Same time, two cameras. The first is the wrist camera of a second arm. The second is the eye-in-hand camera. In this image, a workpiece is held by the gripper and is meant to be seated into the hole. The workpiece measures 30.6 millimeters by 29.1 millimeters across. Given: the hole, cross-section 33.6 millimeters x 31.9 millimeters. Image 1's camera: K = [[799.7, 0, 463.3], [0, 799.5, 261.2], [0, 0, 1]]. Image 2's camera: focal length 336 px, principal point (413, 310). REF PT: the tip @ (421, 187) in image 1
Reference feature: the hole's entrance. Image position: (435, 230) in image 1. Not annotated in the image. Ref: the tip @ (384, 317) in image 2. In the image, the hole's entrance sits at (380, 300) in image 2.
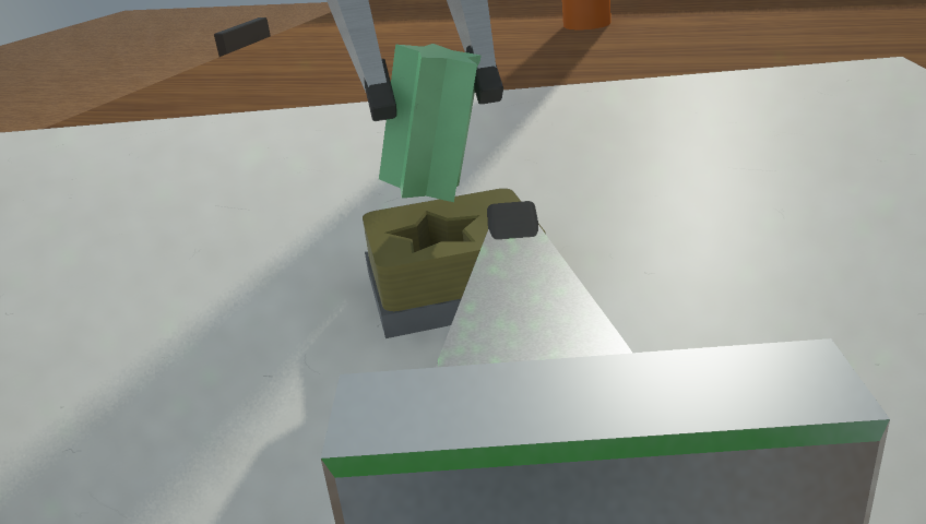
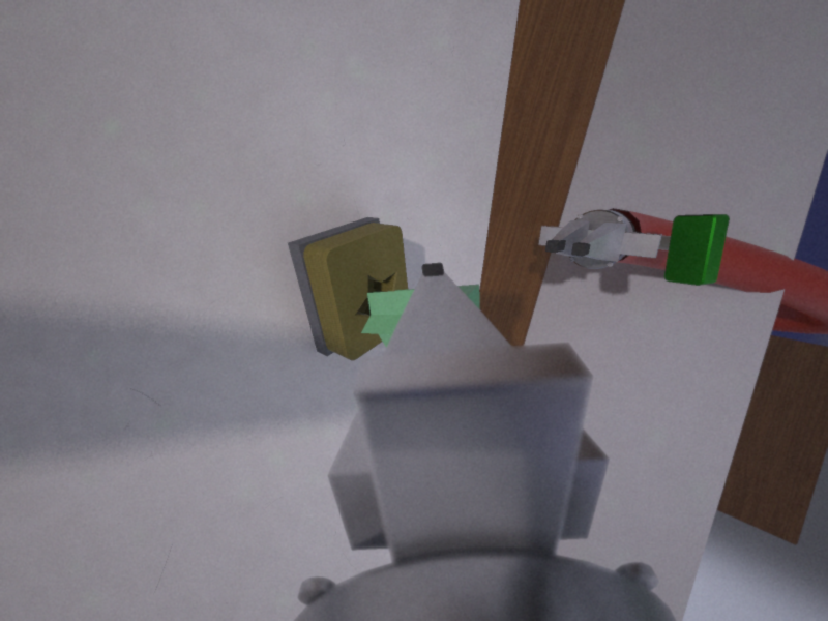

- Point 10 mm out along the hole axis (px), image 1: (432, 204)
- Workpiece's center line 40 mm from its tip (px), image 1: (437, 79)
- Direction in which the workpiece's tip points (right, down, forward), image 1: [-0.16, 0.90, 0.41]
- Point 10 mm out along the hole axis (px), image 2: (394, 304)
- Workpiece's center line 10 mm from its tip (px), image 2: (398, 318)
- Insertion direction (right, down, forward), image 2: [-0.78, -0.23, 0.59]
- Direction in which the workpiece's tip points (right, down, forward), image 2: [-0.73, 0.01, 0.68]
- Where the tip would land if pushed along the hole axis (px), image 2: (366, 311)
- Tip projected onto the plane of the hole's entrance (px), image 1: (425, 219)
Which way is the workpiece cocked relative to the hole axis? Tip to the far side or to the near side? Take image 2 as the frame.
Far side
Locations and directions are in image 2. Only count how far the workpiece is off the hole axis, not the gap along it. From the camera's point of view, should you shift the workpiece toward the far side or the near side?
The far side
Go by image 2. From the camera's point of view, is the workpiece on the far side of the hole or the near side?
The near side
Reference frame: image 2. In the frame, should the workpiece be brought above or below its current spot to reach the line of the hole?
Above
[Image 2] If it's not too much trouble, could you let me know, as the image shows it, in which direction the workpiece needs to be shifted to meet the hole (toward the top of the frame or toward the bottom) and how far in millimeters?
Toward the top of the frame, 7.9 mm
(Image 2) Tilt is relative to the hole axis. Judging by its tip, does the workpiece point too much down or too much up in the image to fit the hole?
down
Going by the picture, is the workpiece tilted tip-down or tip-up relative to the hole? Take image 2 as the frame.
tip-down
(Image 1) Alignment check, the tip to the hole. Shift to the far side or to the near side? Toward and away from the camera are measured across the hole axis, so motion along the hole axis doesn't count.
Near side
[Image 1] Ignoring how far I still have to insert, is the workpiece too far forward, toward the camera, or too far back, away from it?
It's too far back.
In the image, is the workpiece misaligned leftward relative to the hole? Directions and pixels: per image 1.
Yes
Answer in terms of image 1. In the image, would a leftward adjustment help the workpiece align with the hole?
No
